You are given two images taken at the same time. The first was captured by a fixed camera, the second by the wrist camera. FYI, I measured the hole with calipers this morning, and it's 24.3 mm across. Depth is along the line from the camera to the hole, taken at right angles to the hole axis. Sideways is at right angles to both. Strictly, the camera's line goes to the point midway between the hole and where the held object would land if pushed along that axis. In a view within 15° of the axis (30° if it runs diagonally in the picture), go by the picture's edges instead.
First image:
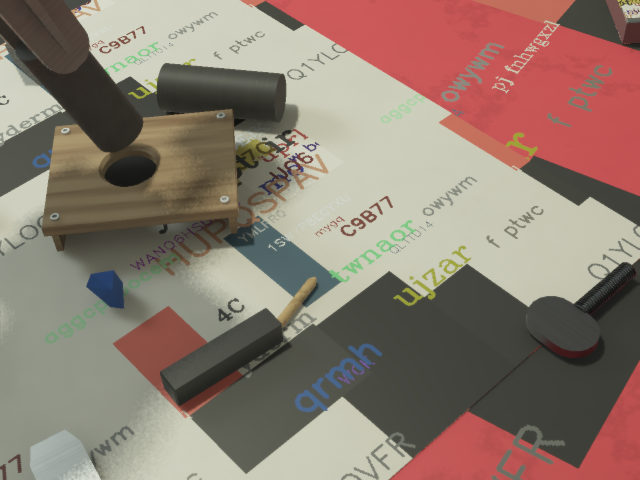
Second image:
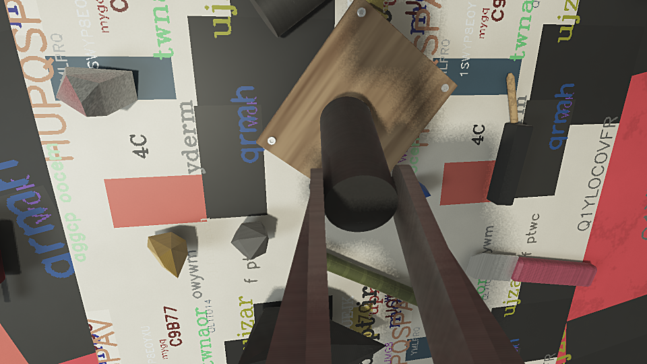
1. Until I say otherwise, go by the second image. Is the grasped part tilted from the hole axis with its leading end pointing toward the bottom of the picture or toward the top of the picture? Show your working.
Leading end at (345, 121)
50 mm back along its center line: (357, 187)
If it were straight, that would be at (381, 142)
The difference has a component of 51.9 px toward the bottom of the picture
At about 3.01 px/mm, that's 51.9 / 3.01 = 17.2 mm
Its tail end leans asin(17.2 / 50) = 20° that way, so its leading end points toward the top of the picture
Final answer: up
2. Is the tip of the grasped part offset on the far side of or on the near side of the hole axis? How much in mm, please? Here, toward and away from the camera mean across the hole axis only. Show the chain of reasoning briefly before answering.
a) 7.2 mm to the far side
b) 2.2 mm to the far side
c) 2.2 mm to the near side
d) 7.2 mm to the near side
The second image: leading end at (345, 121), hole at (351, 122)
The first image: leading end at (119, 131), hole at (129, 165)
Let g be the gap along the axis, d the offset away from the second image's camera, and s the offset downward in the second image
s ≈ 0.8 mm
In the second image it looks -2.8 mm out along the axis: 0.28 g + 0.96 d - 0.01 s = -2.8
In the first image it looks 15.8 mm out along the axis: 0.76 g - 0.65 d + 0.05 s = 15.8
Solving: g = 14.6 mm, d = -7.2 mm
Final answer: d
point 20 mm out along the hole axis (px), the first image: (120, 131)
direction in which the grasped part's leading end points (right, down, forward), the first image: [0.37, 0.54, 0.76]
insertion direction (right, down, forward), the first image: [0.05, 0.68, 0.73]
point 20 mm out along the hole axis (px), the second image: (362, 128)
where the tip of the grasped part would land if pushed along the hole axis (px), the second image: (339, 117)
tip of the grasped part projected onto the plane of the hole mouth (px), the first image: (125, 155)
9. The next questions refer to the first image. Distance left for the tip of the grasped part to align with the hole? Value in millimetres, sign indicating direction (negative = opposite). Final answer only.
-0.2
